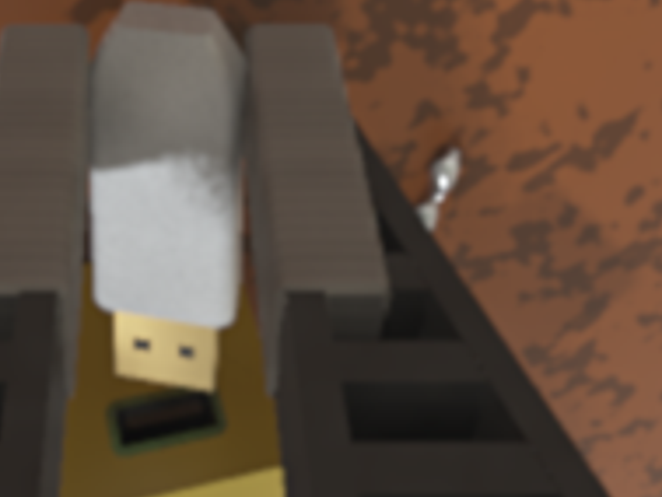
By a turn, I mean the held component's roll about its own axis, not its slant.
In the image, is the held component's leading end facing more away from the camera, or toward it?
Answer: Away
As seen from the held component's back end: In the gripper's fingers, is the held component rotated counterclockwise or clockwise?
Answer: Clockwise
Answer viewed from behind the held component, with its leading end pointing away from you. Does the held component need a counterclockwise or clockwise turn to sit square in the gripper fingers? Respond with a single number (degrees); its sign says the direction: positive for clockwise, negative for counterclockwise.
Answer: -11
